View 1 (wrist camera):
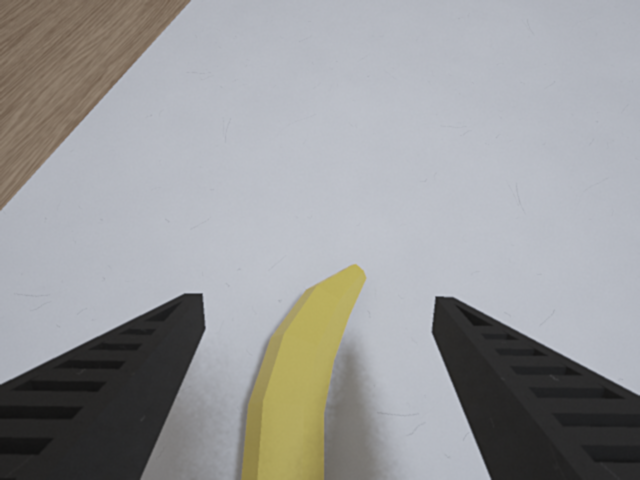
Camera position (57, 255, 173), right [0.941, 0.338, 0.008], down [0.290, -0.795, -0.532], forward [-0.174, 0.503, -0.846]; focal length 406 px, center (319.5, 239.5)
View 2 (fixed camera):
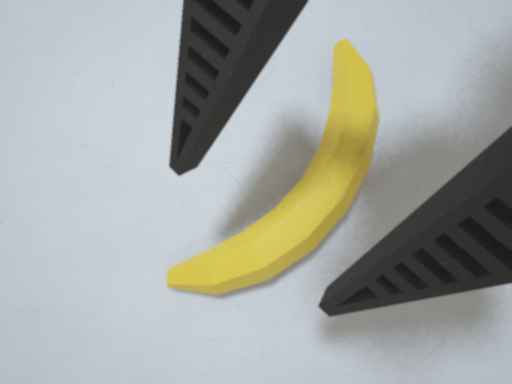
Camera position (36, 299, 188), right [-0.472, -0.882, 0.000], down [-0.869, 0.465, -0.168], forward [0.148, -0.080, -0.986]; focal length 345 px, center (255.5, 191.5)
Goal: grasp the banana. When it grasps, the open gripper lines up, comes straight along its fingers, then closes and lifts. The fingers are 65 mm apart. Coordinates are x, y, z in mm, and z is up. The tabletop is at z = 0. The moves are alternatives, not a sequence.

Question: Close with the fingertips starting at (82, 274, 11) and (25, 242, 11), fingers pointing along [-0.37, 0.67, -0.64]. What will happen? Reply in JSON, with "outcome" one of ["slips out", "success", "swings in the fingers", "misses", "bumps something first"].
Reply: {"outcome": "success"}

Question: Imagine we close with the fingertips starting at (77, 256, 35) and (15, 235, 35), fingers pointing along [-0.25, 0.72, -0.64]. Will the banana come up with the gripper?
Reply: No.

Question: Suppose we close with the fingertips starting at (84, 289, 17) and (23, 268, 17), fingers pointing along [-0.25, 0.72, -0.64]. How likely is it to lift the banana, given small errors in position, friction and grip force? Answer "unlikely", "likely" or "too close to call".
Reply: too close to call
